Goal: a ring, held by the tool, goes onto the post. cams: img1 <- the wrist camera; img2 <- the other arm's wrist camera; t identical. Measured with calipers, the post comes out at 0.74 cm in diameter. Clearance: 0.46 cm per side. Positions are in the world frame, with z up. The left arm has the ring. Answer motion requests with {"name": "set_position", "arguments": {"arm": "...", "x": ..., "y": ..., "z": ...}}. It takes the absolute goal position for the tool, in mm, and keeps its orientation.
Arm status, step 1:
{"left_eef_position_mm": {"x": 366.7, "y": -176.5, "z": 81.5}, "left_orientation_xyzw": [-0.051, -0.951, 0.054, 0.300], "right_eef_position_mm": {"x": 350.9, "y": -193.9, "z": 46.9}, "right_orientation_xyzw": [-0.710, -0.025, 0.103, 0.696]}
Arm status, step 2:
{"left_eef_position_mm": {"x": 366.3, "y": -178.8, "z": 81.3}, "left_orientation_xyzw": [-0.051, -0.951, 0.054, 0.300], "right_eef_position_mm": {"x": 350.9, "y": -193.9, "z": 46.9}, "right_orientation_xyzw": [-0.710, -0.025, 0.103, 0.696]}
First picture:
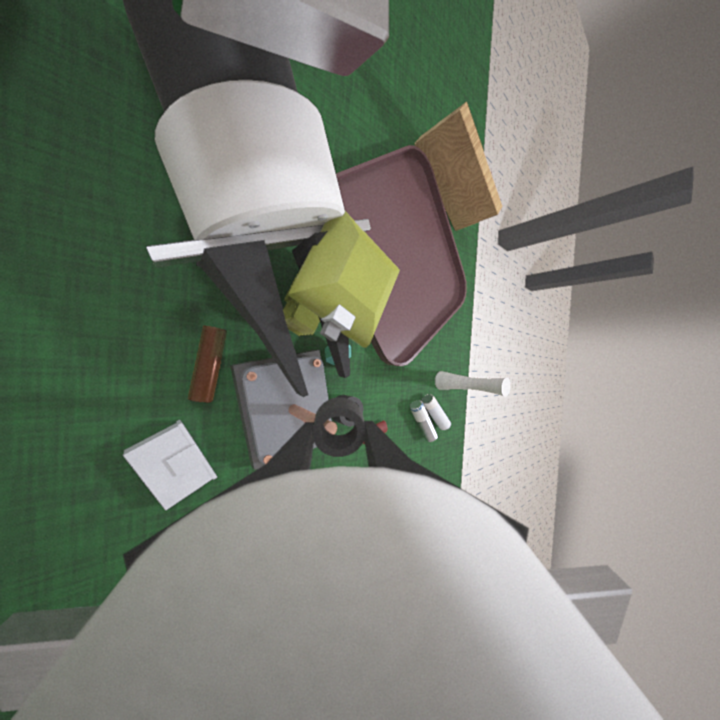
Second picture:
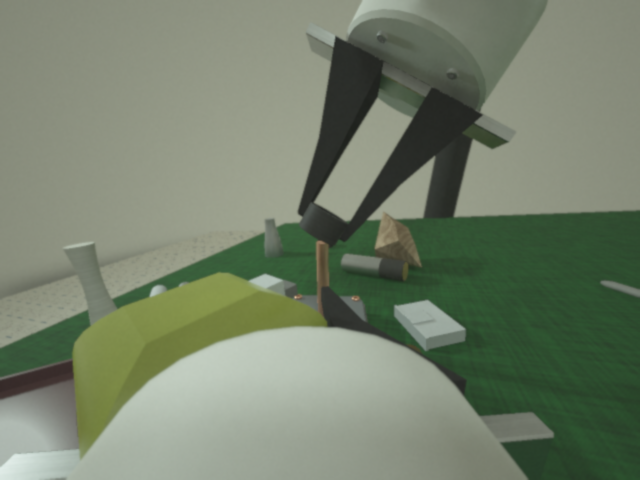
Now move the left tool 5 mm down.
{"name": "set_position", "arguments": {"arm": "left", "x": 366.3, "y": -178.8, "z": 76.3}}
